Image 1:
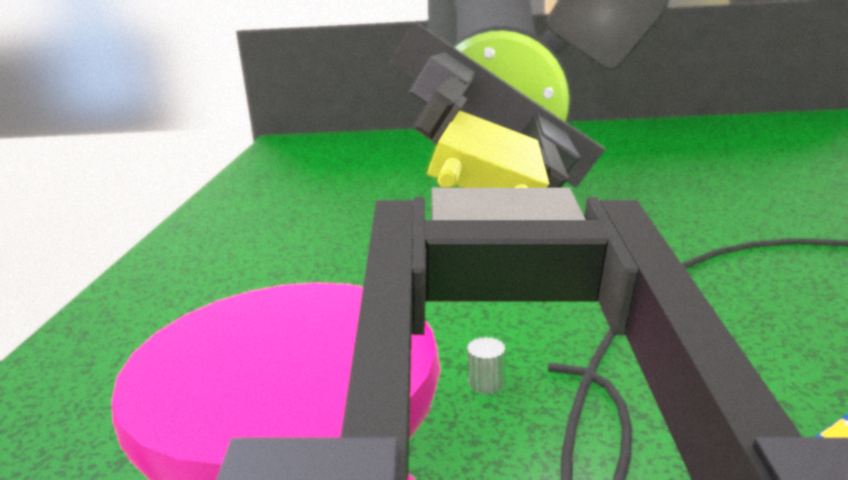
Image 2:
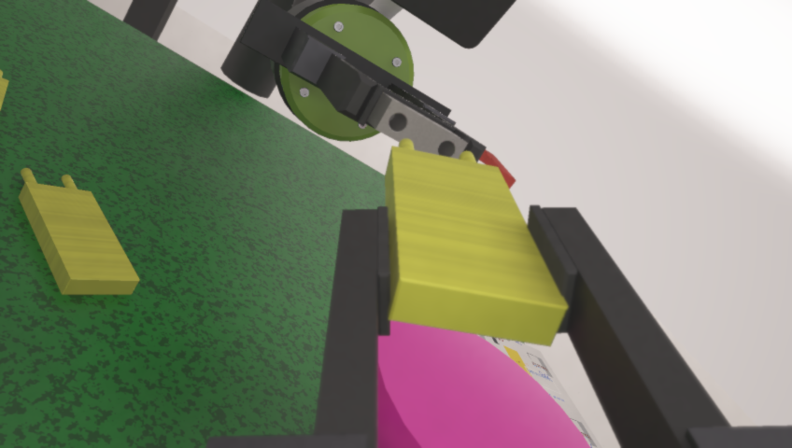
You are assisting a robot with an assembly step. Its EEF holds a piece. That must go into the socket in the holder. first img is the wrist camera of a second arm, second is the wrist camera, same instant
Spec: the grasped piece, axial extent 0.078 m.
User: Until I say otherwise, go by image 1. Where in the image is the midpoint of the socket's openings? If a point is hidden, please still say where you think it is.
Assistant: [499, 210]
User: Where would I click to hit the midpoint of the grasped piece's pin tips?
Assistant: [484, 194]
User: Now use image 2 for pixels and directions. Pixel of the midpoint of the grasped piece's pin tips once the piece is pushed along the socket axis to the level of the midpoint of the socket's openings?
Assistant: [426, 142]
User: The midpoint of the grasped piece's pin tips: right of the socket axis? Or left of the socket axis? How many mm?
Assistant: right, 1 mm
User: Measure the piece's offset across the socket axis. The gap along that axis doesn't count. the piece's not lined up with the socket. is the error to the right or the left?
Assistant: to the right
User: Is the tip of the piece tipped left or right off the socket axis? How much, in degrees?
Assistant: right, 11.9 deg
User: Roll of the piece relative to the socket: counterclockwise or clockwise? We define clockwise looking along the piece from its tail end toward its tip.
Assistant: counterclockwise
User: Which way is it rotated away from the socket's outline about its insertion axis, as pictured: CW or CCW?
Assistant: CCW
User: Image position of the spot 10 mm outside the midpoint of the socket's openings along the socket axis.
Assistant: [432, 144]
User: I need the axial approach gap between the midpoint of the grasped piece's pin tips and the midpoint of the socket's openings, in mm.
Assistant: 10 mm
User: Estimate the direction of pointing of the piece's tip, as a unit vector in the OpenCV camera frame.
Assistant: [-0.02, -0.46, 0.89]
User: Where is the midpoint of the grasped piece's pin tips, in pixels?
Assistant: [436, 151]
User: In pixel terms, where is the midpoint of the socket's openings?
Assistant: [422, 136]
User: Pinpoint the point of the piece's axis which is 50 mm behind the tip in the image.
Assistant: [457, 234]
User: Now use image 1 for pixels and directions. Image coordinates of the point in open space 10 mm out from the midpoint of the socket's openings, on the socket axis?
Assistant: [494, 189]
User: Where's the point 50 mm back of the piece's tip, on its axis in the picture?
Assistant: [490, 152]
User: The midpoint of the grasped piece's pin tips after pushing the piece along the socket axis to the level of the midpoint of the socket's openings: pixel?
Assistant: [489, 215]
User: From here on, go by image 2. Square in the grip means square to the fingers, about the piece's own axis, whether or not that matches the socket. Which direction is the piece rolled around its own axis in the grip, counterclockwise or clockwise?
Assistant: clockwise
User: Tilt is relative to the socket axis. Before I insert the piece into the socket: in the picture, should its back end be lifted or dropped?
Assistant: Lifted
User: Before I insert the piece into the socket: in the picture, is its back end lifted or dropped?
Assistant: Dropped
